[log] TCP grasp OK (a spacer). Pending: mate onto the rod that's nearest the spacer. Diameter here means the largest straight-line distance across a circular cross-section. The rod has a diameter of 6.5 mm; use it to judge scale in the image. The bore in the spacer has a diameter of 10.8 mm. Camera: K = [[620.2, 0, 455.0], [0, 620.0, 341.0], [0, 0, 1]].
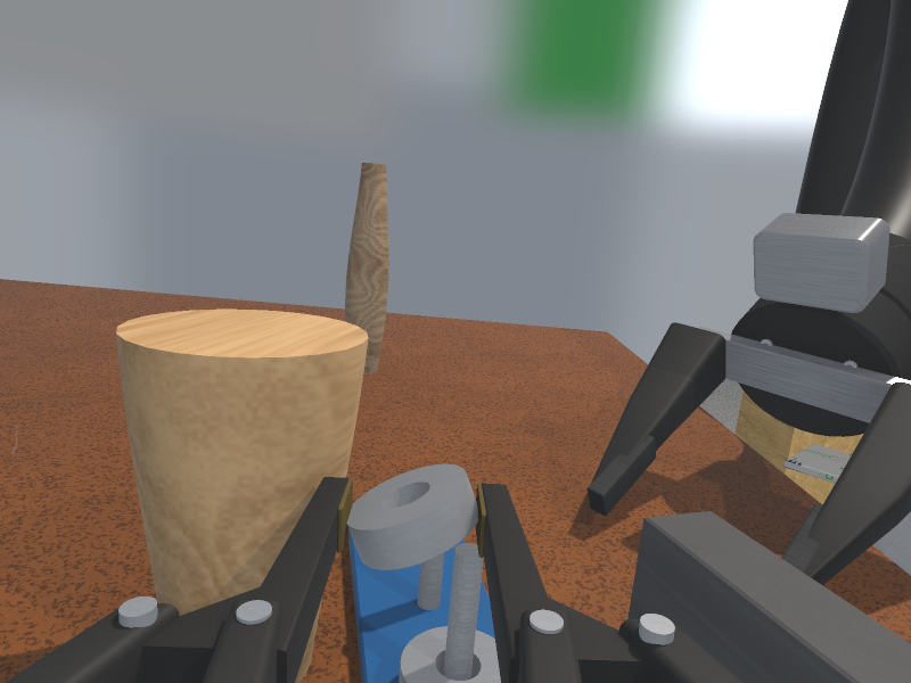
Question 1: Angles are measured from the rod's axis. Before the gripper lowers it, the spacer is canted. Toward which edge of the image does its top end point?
Left

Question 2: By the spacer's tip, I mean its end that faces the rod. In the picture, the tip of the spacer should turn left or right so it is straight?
left
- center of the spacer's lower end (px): x=420, y=532

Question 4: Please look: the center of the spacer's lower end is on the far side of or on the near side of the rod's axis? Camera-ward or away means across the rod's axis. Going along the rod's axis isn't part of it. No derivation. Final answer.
near side

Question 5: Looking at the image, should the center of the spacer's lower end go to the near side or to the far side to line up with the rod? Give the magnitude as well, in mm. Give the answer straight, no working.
far side, 5.6 mm
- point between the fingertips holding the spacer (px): x=414, y=500
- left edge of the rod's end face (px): x=455, y=549
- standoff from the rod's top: 6.4 mm
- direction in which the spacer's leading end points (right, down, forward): [0.32, 0.93, 0.16]
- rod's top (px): x=469, y=550
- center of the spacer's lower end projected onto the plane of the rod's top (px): x=418, y=559
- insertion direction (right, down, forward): [-0.09, 0.98, 0.20]
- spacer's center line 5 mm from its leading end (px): x=412, y=511
